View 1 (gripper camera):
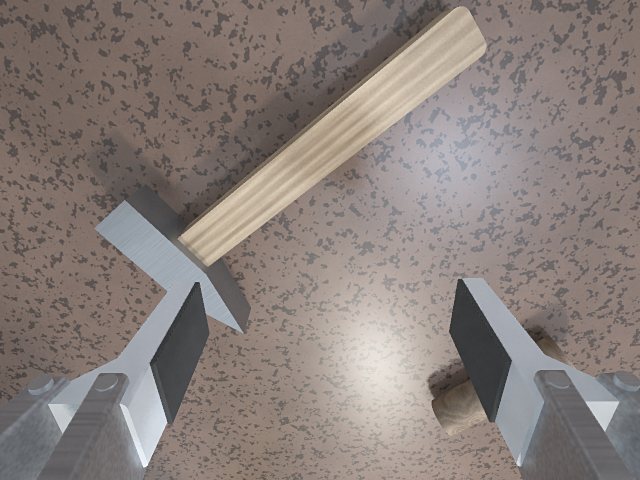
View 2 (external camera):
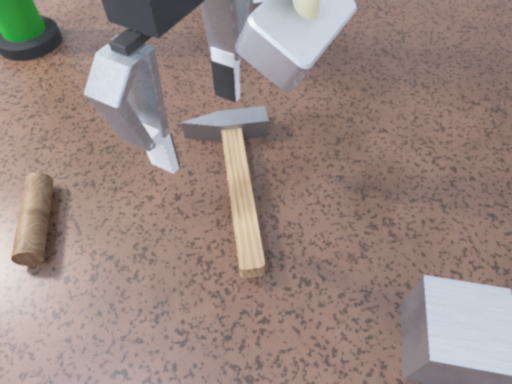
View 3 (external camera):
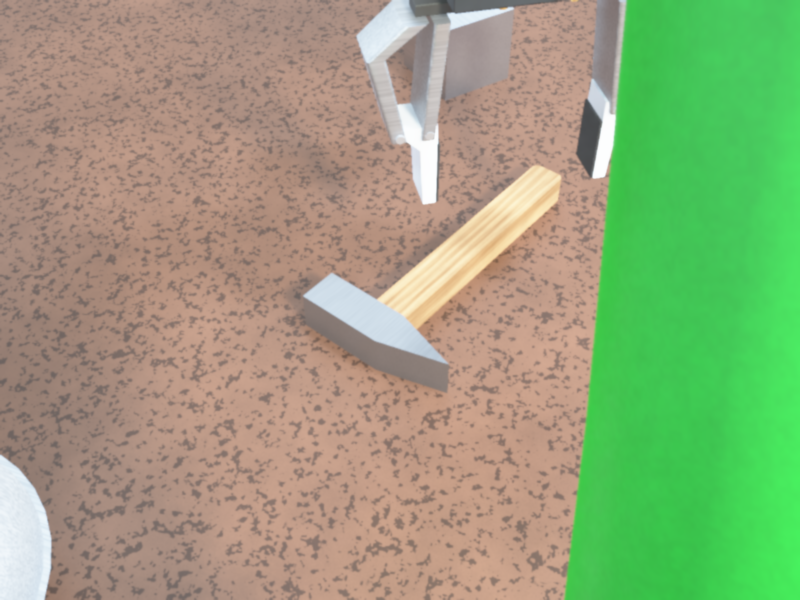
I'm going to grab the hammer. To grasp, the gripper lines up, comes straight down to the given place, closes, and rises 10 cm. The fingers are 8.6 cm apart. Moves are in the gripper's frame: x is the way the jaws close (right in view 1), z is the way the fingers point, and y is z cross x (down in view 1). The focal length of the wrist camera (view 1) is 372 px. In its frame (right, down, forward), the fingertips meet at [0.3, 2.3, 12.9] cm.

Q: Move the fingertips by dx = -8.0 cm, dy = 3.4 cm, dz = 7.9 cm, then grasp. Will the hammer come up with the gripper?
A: Yes

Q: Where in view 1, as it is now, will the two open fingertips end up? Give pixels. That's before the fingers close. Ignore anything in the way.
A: [117, 273] and [264, 272]

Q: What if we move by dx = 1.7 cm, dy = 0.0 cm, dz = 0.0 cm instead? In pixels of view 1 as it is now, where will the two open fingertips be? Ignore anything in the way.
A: [253, 307] and [502, 305]

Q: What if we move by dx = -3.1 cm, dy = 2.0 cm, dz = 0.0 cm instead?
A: [132, 353] and [361, 351]

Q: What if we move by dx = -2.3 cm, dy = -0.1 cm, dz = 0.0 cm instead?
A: [139, 306] and [386, 303]

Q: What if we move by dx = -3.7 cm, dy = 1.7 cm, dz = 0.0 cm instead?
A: [114, 345] and [345, 343]
